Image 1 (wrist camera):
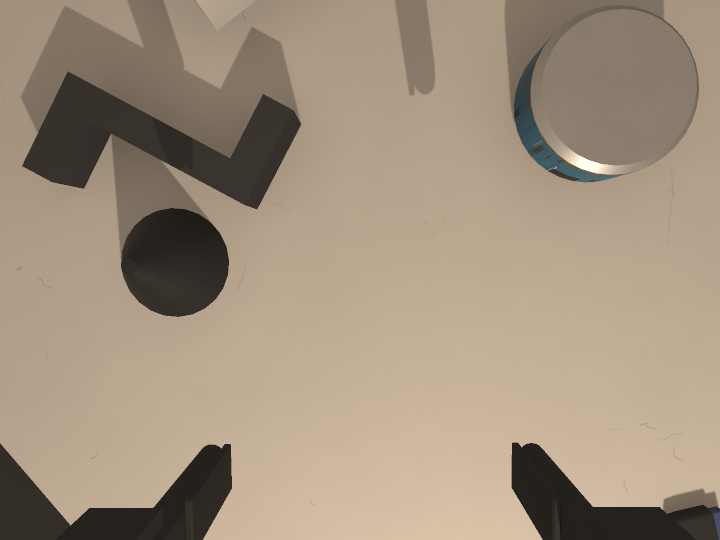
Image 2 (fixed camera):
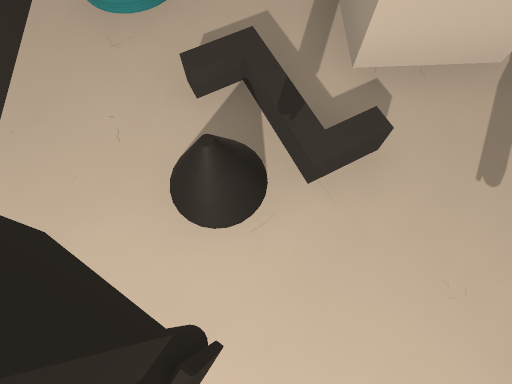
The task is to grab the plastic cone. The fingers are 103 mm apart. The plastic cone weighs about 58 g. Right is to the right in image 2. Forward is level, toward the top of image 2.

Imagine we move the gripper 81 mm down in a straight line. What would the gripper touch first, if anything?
Nothing
